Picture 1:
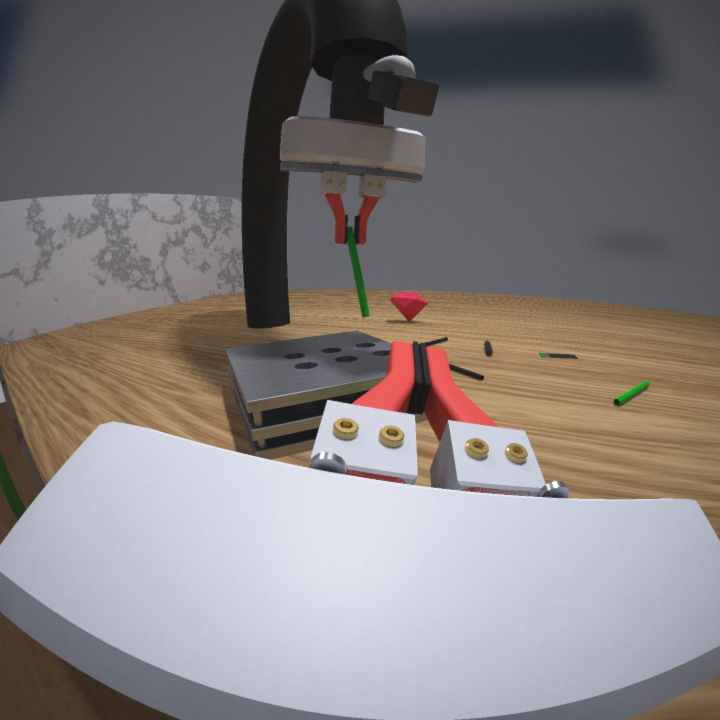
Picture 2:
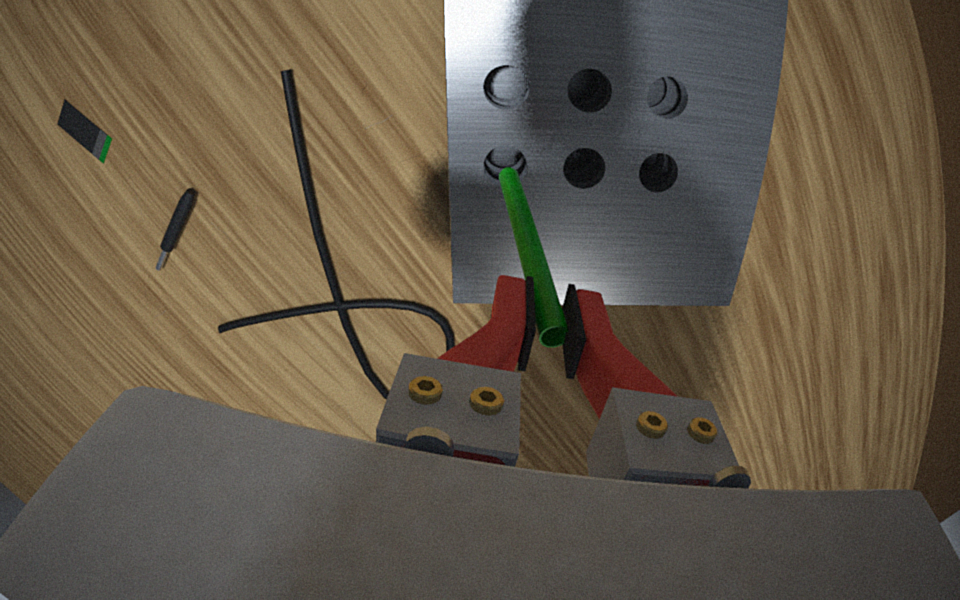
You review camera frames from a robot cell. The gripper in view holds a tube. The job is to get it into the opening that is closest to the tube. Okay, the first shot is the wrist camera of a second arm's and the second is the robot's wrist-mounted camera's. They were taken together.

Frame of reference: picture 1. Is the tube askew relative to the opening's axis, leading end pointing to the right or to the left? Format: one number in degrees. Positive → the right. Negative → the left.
9
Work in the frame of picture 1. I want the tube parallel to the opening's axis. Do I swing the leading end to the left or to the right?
left
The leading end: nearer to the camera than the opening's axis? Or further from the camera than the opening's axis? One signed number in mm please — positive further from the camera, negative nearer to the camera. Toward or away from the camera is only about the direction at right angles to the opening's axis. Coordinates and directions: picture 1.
-3.5
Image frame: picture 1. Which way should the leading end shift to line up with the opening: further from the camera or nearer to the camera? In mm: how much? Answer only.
further, 3.5 mm
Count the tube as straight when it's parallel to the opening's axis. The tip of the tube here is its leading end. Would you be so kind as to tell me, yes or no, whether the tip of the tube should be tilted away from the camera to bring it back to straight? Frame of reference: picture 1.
Yes
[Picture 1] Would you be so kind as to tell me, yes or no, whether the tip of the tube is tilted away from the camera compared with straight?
No
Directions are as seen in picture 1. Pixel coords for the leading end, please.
[366, 316]
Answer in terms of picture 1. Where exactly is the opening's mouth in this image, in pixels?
[365, 345]
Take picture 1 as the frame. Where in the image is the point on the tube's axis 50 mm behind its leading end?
[353, 253]
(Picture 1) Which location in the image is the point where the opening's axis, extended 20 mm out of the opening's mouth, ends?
[364, 320]
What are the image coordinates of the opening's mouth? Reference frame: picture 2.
[505, 166]
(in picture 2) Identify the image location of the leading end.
[508, 176]
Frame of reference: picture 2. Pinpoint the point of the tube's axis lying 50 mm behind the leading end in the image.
[536, 272]
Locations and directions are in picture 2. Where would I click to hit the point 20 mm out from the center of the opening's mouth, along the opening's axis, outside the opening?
[507, 184]
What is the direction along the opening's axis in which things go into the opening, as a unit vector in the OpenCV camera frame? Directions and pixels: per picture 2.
[0.03, -0.55, 0.84]
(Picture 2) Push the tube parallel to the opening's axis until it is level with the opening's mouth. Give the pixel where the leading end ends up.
[506, 156]
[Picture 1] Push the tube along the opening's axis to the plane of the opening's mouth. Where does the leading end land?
[367, 346]
